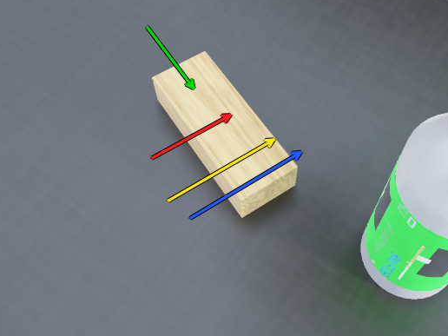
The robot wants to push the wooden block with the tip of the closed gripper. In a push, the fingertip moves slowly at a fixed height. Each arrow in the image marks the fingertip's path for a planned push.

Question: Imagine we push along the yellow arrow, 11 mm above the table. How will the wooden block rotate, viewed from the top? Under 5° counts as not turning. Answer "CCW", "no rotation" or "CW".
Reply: CCW
